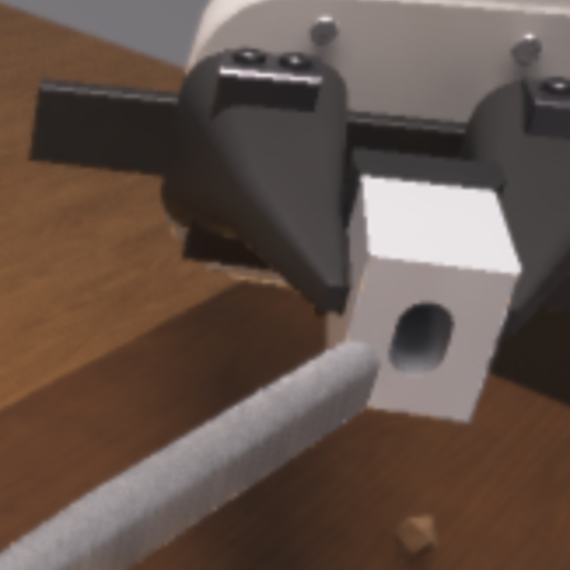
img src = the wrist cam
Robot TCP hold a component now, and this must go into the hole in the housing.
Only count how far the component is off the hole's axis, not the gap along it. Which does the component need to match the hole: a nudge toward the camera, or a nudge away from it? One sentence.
It needs a nudge away from the camera.
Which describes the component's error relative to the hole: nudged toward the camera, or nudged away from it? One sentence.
It's nudged toward the camera.
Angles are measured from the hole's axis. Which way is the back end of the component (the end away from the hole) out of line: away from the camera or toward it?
Toward it
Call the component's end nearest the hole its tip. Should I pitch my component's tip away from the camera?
No.
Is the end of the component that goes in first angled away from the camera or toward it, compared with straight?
away
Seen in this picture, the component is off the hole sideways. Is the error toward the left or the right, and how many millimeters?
Toward the left, 7 mm
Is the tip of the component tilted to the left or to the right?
The tip is tilted to the right.
